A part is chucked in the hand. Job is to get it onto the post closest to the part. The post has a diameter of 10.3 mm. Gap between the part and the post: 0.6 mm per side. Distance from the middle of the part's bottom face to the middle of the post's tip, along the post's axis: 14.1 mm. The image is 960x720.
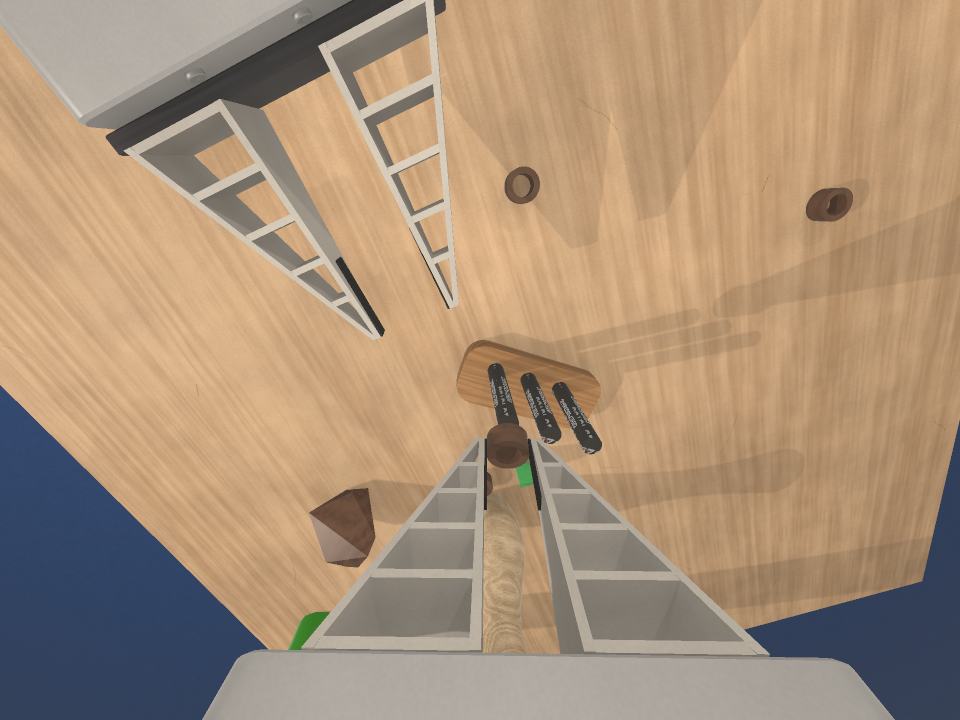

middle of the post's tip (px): (508, 424)
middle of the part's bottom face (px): (507, 436)
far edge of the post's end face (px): (510, 433)
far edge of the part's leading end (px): (510, 449)
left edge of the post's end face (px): (498, 426)
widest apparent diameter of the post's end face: 21 px
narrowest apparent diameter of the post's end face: 18 px
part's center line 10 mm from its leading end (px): (508, 454)
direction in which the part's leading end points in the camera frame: [0.02, -0.59, 0.81]
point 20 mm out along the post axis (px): (514, 450)
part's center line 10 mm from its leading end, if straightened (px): (510, 450)
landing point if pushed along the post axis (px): (503, 419)

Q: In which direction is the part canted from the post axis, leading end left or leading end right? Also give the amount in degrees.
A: right, 7 degrees

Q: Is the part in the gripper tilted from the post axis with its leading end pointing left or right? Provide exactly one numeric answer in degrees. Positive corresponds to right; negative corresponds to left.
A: 7

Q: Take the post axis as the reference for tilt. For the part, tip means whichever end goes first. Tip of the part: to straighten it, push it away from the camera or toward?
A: Away

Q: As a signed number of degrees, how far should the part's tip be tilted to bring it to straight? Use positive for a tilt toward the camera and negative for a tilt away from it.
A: -12°

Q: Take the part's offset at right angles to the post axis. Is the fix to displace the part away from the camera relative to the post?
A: Yes

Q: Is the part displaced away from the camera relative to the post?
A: No
